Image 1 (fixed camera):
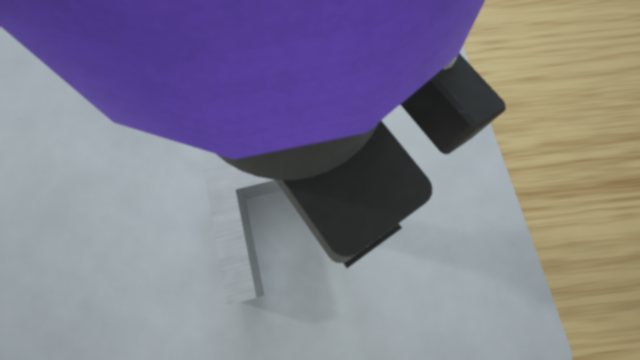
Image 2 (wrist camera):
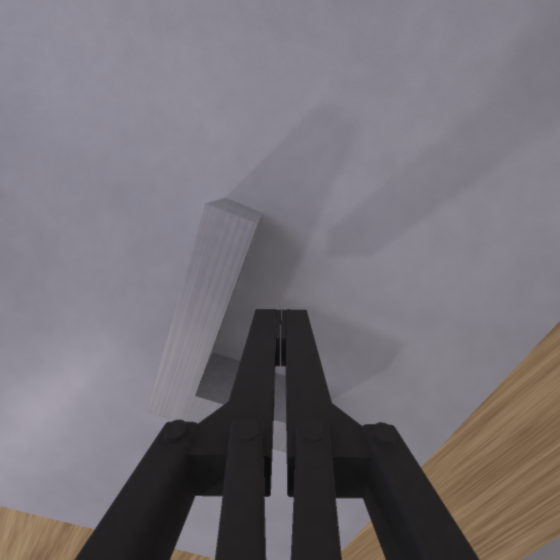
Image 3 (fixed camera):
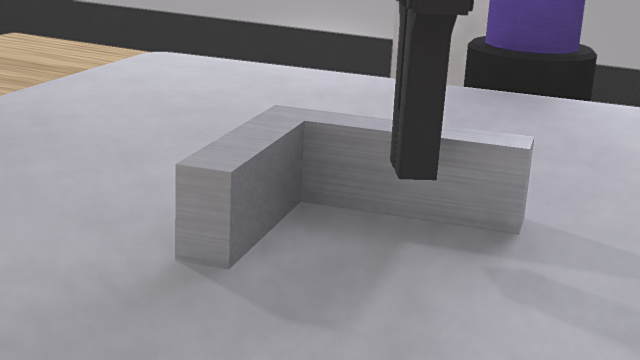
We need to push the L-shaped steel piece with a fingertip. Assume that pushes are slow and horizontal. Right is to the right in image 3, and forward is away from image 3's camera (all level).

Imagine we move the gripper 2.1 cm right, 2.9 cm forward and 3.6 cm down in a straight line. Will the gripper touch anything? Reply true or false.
true
